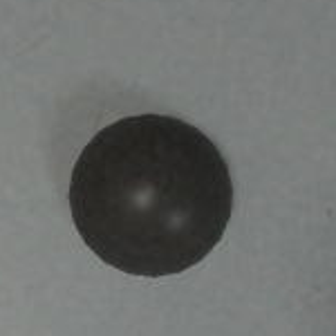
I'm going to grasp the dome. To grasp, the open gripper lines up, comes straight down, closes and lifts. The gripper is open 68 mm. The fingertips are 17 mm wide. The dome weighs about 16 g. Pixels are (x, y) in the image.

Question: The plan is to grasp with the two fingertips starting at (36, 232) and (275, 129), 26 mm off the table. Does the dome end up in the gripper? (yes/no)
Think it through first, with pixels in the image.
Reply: Way in: clear.
Between the pads: nothing. They close 2 mm short of it.
Answer: no
